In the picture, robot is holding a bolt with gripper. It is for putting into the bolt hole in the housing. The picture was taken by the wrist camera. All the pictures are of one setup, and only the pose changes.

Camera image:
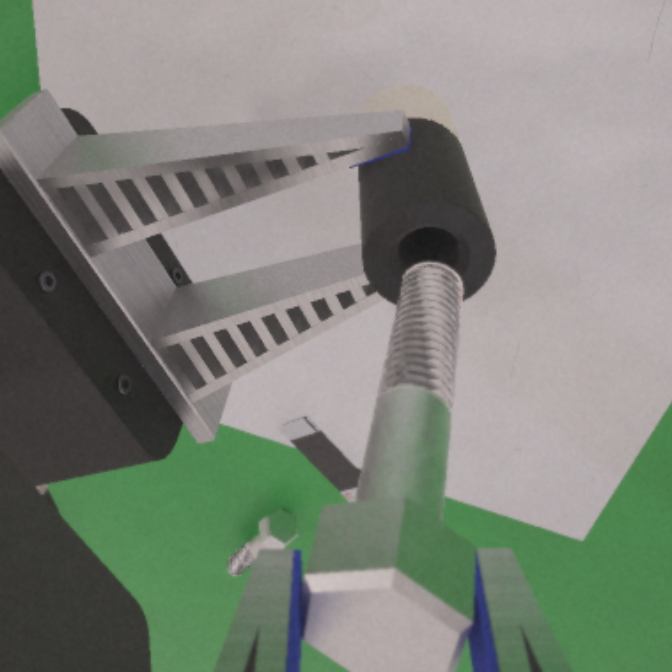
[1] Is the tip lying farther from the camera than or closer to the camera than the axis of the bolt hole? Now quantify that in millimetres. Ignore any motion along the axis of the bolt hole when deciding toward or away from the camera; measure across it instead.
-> 2 mm farther

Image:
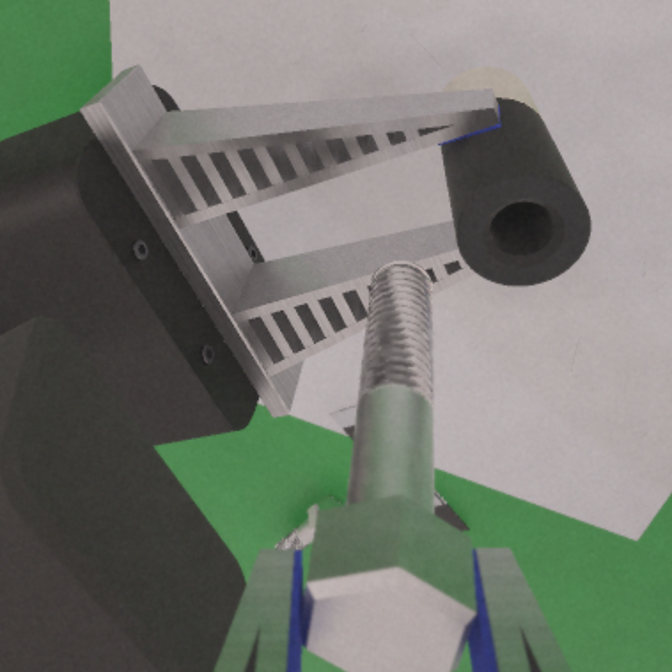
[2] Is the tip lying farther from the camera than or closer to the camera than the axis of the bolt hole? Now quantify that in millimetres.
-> 1 mm farther

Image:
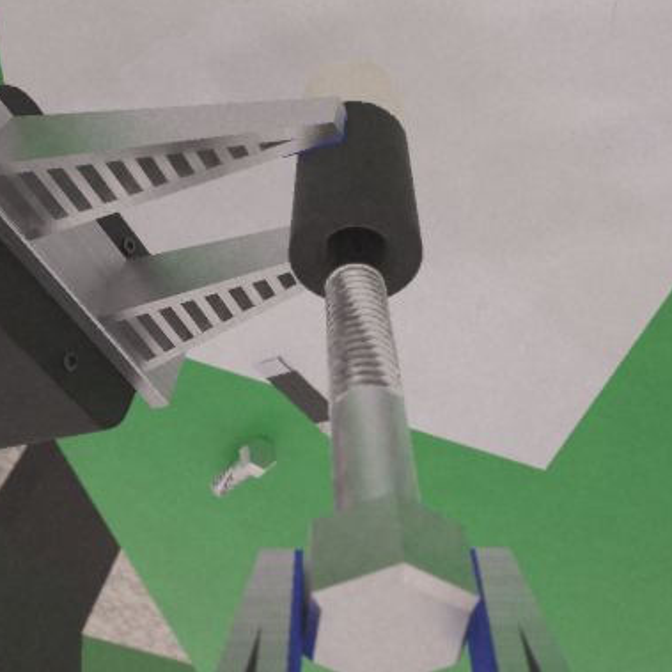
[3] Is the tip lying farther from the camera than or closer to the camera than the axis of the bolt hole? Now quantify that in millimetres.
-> 3 mm farther

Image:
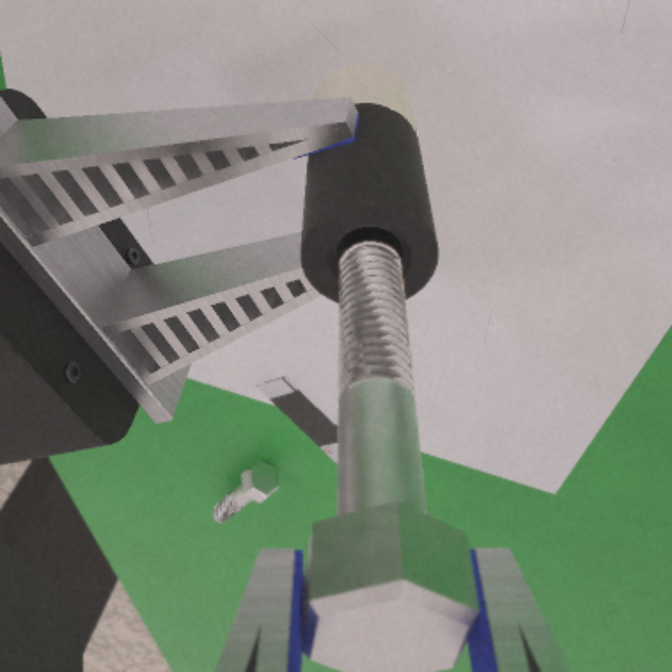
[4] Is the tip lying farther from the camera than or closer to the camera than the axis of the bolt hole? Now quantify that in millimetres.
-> 0 mm

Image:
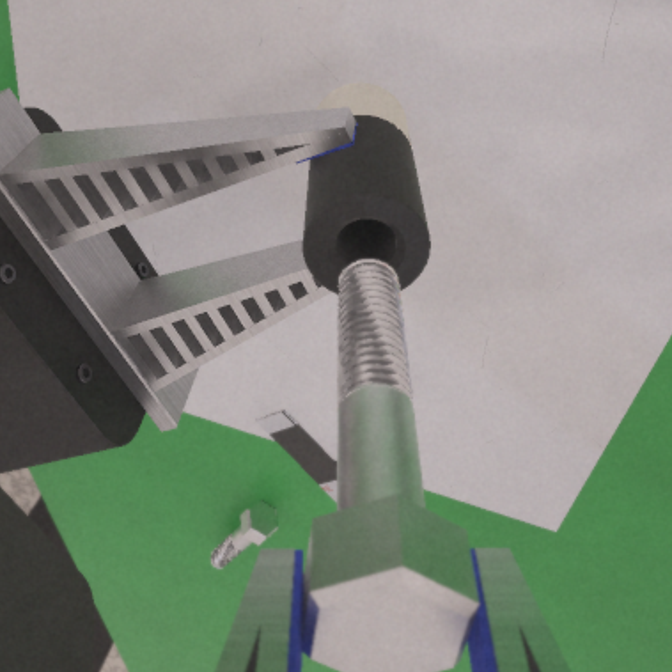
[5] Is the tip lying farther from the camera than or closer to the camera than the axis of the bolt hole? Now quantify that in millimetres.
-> 0 mm
